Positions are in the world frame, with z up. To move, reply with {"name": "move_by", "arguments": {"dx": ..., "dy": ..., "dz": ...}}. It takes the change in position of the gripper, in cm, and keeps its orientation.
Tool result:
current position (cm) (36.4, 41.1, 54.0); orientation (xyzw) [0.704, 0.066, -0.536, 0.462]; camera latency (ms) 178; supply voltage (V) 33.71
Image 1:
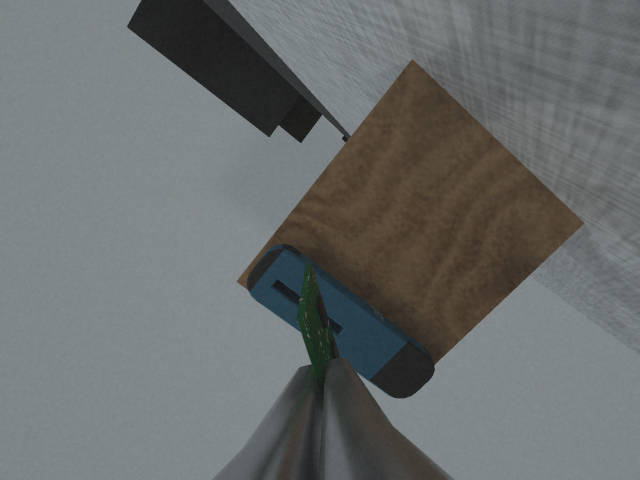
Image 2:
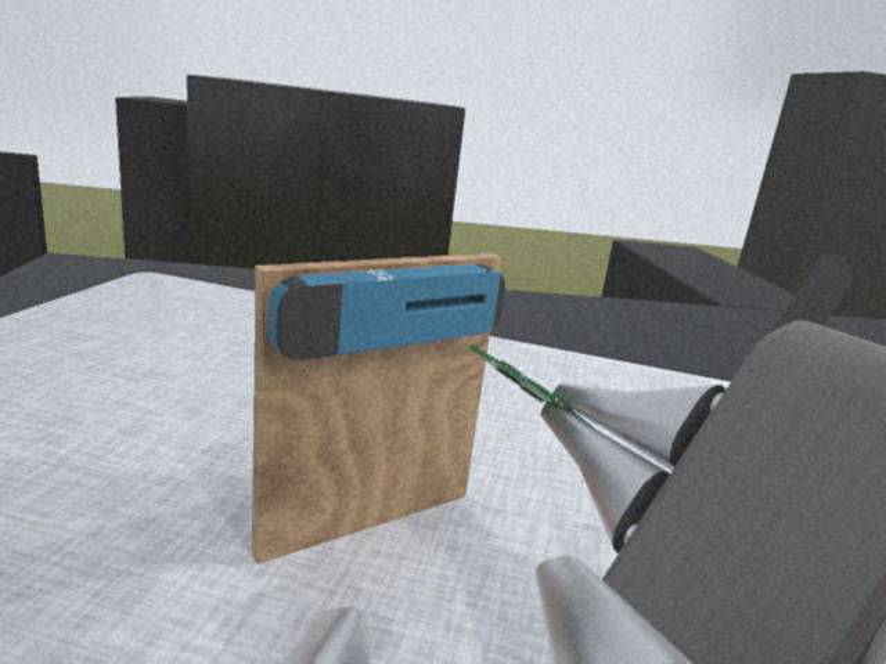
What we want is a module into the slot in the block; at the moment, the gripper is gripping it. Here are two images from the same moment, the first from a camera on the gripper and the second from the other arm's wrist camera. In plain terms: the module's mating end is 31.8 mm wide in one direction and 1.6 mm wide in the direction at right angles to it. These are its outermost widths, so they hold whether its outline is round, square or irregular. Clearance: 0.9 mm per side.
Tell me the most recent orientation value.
[0.704, 0.066, -0.536, 0.462]
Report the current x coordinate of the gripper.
36.4 cm
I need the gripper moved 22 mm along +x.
{"name": "move_by", "arguments": {"dx": 2.2, "dy": 0.0, "dz": 0.0}}
